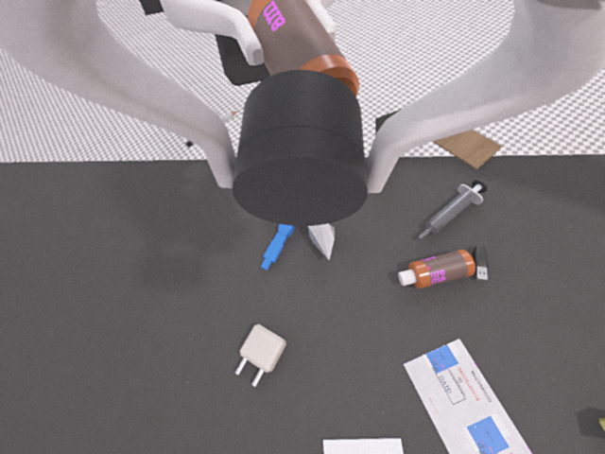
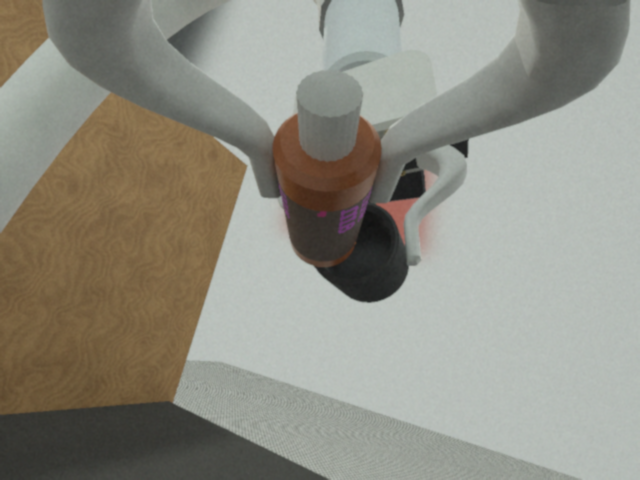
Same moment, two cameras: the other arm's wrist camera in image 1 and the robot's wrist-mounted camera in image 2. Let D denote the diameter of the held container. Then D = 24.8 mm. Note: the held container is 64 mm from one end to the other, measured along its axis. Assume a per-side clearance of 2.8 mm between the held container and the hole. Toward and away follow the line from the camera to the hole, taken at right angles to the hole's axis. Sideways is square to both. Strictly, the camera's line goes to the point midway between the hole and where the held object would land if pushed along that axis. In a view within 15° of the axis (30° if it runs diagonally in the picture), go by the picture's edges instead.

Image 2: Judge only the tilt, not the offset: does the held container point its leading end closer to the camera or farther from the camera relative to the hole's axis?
Farther

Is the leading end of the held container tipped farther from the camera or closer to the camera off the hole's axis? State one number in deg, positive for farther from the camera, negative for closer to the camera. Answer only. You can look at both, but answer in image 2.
15

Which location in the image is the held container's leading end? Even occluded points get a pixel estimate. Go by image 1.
x=328, y=105

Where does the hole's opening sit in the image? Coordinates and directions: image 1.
x=302, y=121

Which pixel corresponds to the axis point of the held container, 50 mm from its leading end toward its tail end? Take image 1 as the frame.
x=277, y=19

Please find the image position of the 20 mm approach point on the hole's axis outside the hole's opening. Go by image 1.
x=303, y=77

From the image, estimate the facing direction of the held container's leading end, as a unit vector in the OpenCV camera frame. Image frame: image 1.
[0.38, 0.85, -0.37]

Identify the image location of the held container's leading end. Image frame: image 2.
x=322, y=238

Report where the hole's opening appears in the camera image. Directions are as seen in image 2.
x=351, y=241

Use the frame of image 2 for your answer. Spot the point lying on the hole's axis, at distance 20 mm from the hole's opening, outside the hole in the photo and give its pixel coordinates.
x=334, y=217

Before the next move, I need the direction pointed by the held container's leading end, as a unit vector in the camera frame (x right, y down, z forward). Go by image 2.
[-0.01, 0.41, 0.91]

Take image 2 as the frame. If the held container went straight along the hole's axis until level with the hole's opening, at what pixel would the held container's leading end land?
x=331, y=247

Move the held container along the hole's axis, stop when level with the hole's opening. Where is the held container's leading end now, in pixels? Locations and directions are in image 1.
x=328, y=126

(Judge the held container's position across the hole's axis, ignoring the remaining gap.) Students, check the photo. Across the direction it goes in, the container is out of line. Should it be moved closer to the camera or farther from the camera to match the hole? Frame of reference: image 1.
Closer

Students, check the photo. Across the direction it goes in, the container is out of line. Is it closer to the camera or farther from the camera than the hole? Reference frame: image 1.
Farther
